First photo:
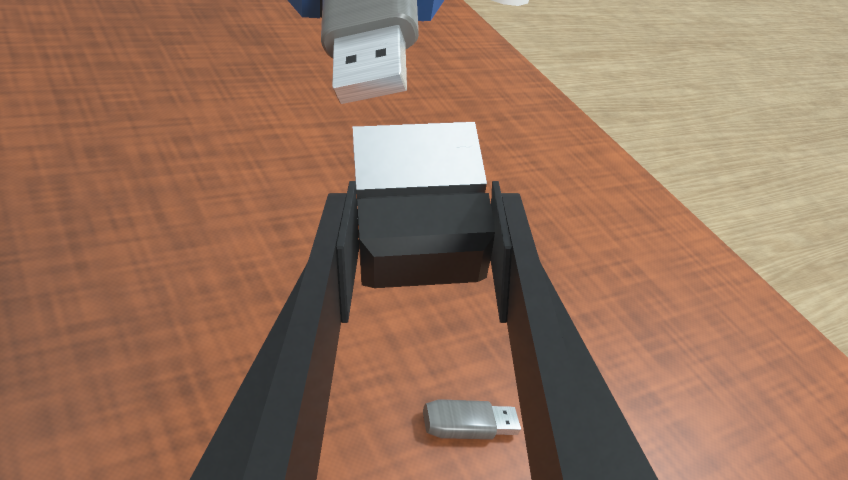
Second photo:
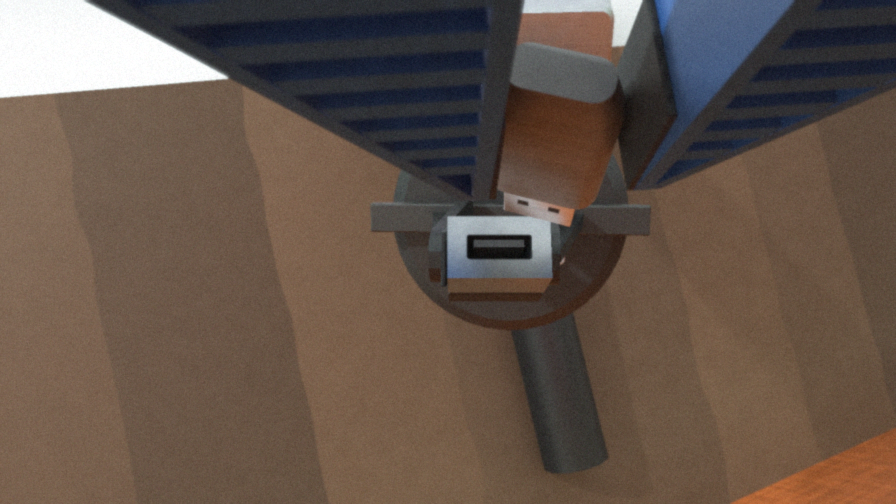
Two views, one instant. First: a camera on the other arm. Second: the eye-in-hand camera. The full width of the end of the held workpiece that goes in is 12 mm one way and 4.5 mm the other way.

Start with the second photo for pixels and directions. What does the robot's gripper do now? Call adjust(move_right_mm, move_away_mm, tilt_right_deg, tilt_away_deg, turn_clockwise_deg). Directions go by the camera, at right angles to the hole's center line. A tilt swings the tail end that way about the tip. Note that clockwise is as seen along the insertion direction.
adjust(-5.0, -6.0, 4, -2, -17)

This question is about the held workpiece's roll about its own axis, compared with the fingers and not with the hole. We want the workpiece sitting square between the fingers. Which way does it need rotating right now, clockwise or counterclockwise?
It needs rotating counterclockwise, by 21°.
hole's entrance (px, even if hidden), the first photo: (412, 150)
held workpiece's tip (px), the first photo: (369, 89)
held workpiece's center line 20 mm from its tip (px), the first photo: (369, 9)
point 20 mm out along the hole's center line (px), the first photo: (402, 69)
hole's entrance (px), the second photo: (499, 246)
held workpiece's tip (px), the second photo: (539, 207)
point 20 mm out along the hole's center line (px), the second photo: (507, 212)
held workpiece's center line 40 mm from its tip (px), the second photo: (559, 80)
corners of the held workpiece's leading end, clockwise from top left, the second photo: (509, 187), (576, 204), (569, 227), (503, 210)
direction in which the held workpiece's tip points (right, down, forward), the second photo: [0.07, 0.32, 0.95]
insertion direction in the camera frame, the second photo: [0.01, 0.27, 0.96]
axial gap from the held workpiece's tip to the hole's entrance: 10.3 mm
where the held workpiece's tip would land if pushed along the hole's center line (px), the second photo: (533, 225)
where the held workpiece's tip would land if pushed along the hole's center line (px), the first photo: (373, 133)
